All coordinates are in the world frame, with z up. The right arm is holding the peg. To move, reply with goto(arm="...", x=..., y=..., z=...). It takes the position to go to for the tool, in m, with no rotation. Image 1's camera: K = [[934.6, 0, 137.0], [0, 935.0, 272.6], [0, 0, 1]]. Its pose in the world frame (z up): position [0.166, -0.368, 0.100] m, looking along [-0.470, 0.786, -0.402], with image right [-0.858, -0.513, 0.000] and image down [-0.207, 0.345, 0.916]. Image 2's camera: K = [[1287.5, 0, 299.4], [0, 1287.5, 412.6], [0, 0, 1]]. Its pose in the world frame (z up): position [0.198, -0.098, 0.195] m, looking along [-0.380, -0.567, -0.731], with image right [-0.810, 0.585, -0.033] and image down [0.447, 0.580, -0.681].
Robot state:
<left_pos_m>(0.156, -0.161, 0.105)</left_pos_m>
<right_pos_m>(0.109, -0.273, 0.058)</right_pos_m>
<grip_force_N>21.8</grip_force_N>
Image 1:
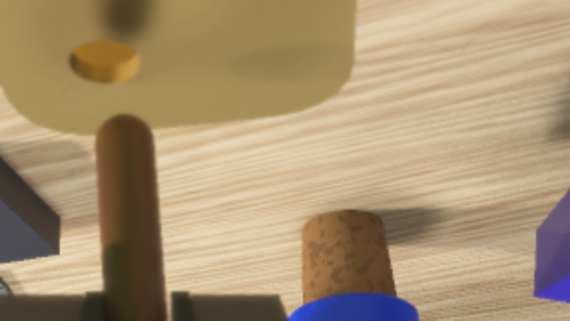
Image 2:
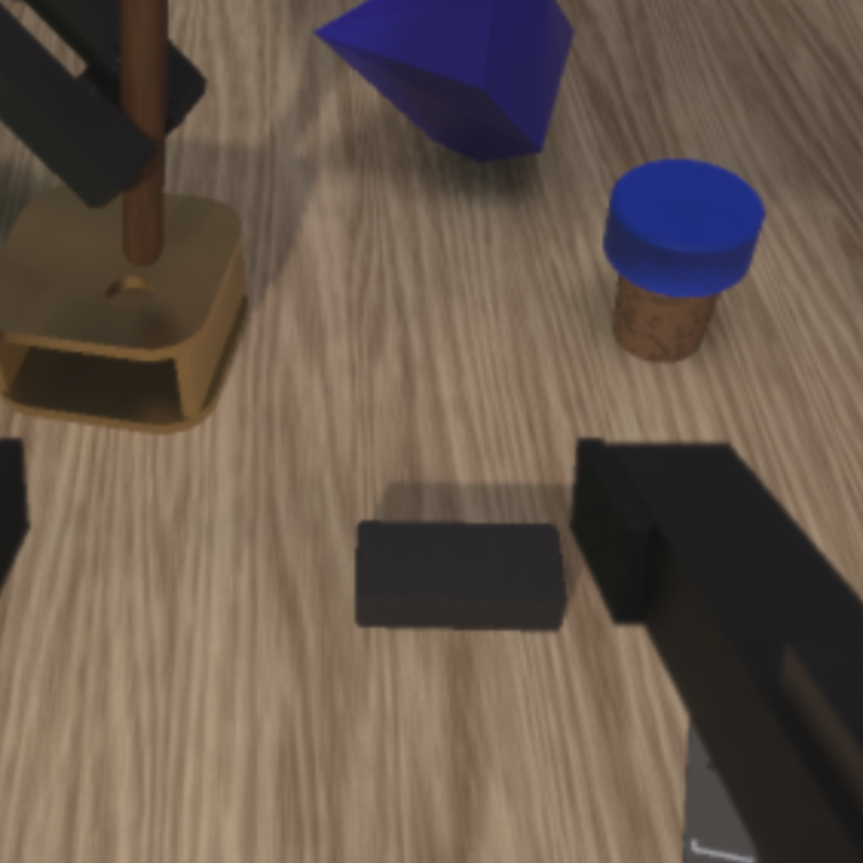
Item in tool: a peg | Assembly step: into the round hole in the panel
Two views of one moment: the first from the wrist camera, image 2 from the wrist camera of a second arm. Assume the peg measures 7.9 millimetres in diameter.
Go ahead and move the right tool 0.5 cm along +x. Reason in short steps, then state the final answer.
Now at (0.109, -0.273, 0.058)
Move by (0.005, 0.000, 0.000)
x: 0.109 + 0.005 = 0.114
y: -0.273 + 0.000 = -0.273
z: 0.058 + 0.000 = 0.058
Final answer: goto(arm="right", x=0.114, y=-0.273, z=0.058)
